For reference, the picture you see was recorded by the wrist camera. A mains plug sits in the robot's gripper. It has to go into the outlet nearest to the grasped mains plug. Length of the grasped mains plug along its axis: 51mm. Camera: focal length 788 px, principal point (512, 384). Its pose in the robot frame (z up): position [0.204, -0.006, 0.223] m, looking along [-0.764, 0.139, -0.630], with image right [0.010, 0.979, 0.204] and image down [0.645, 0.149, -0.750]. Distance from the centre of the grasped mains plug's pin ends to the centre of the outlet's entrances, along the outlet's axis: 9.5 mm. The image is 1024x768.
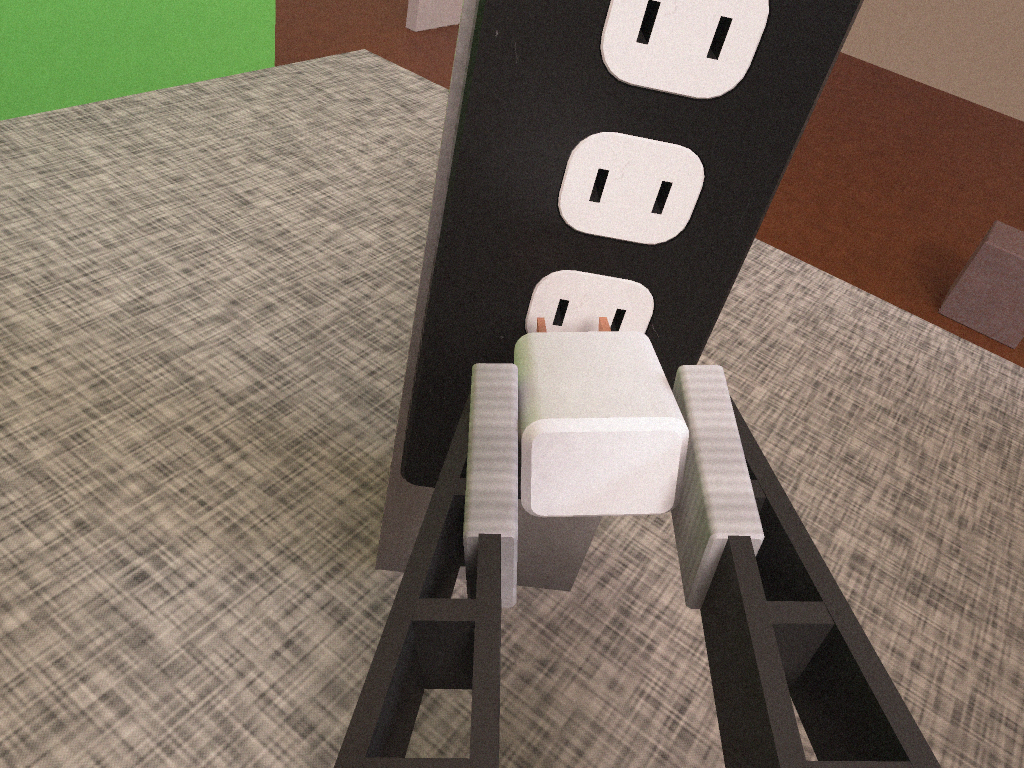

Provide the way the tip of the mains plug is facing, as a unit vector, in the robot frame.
[-0.98, 0.02, -0.19]

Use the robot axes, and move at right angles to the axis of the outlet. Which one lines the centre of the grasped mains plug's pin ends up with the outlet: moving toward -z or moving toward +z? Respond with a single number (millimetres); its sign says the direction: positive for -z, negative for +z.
2

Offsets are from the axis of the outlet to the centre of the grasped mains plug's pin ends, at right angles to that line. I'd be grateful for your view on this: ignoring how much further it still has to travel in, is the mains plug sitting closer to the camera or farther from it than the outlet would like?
closer

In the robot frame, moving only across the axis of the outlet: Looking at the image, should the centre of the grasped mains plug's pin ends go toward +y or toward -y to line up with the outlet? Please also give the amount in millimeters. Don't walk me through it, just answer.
5 mm +y

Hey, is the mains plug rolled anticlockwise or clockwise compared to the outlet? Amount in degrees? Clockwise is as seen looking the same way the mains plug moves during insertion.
11.4° anticlockwise

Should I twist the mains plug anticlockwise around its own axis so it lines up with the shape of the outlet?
no

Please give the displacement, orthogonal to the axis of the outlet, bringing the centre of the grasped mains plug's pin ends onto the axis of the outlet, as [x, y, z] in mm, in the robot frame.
[0.0, 5.4, -2.4]

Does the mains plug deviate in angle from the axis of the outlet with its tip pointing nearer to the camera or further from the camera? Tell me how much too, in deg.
10.8° further

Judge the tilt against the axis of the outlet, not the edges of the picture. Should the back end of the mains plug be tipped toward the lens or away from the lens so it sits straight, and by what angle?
Away from the lens, 10.8°

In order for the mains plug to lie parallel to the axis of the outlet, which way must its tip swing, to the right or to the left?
right

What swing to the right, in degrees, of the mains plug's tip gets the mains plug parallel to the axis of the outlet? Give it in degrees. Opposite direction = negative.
3.1

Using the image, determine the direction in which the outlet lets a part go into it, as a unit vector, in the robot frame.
[-1.00, 0.00, 0.00]

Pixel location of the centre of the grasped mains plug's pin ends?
(571, 330)

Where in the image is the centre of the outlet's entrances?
(589, 317)

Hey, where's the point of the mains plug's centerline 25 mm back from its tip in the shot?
(584, 390)

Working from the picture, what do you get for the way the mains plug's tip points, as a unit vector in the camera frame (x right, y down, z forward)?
[-0.03, -0.48, 0.87]

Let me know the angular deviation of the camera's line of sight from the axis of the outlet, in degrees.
35.8

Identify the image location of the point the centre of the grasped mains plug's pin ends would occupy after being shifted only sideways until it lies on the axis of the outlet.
(592, 343)

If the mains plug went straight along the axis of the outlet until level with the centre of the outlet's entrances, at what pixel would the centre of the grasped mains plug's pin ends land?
(568, 304)

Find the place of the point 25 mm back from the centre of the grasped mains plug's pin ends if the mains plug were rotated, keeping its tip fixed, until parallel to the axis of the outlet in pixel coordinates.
(580, 412)
